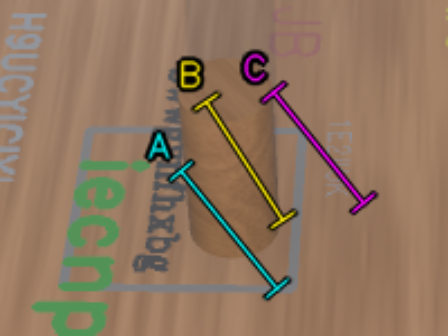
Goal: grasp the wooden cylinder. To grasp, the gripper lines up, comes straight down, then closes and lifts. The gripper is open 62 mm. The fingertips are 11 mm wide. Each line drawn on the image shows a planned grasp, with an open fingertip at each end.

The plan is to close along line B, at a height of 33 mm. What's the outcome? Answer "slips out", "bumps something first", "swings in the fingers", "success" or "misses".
success
